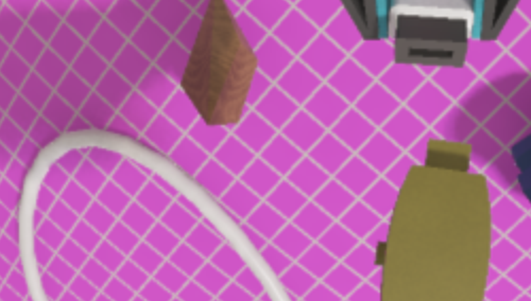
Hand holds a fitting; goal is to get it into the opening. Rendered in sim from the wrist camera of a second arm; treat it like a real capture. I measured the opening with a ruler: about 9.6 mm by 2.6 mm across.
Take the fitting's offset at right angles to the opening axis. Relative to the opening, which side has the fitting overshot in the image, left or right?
Right
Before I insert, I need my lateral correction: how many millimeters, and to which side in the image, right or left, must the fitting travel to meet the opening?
3.4 mm, left
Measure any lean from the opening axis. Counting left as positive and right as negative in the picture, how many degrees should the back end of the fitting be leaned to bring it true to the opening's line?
-9°
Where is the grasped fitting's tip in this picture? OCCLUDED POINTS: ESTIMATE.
(449, 141)
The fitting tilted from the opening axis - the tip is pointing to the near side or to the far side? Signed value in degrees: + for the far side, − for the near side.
-21
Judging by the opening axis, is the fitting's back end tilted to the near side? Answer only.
No
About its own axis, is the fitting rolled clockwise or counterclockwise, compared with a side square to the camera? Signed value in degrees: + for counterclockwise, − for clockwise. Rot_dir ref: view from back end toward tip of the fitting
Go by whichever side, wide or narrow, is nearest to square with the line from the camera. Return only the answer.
-7
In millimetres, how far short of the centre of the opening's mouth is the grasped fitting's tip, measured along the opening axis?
23.4 mm
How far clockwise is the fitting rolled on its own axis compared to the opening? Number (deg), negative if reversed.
1
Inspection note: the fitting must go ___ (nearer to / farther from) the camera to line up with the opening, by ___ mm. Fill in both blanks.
Farther from, 1.4 mm
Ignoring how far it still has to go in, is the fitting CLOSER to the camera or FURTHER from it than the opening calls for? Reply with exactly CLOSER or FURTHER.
CLOSER
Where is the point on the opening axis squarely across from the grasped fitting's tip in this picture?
(432, 145)
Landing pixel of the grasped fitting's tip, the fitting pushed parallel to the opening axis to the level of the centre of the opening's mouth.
(446, 48)
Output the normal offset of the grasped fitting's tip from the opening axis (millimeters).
3.7
